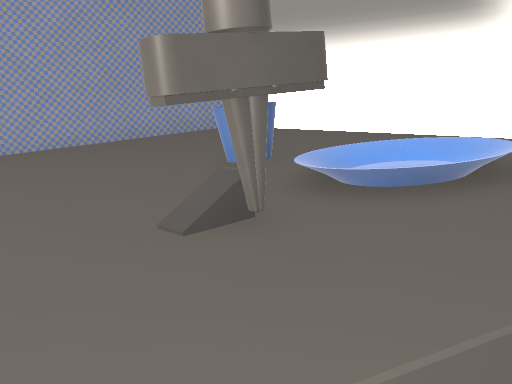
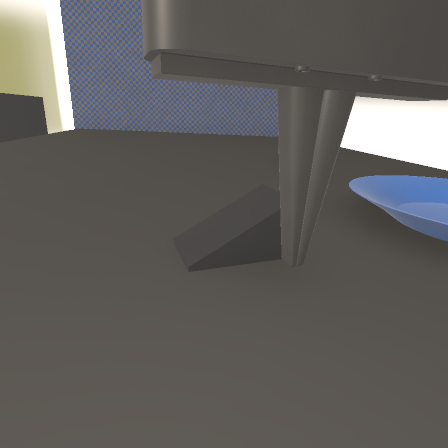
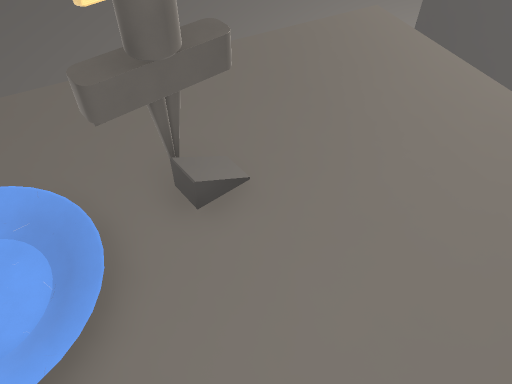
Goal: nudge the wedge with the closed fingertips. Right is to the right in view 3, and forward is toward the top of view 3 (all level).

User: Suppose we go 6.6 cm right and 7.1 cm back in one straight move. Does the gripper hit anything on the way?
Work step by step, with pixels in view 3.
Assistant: Path of the gripper's tip: (174, 158) to (237, 213)
Height above the table: 1.1 cm to 1.1 cm
After 1.8 cm, a finger hits the wedge at (181, 157).
Answer: Yes
